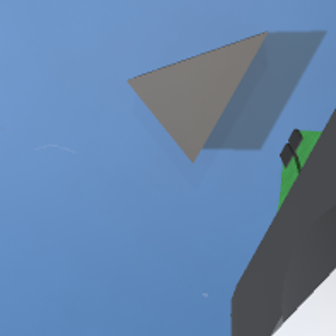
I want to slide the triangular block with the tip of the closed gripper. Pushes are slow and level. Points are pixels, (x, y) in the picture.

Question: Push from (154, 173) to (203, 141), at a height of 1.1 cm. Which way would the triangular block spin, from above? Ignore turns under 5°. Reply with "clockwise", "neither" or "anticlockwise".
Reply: anticlockwise

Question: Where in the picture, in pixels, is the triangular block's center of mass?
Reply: (198, 88)

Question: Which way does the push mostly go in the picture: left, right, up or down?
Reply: right
